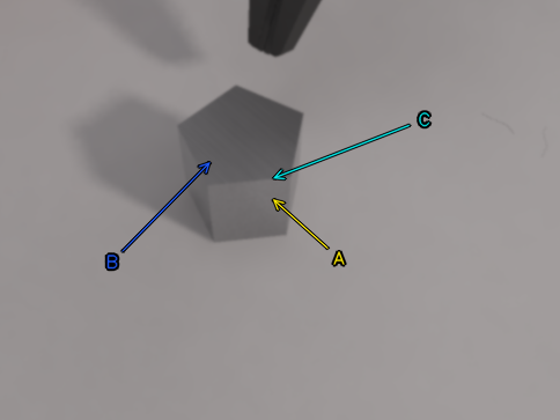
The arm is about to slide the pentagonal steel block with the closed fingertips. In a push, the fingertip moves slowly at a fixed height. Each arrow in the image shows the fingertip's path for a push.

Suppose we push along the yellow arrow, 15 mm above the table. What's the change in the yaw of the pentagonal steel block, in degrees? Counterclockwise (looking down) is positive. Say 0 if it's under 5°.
0
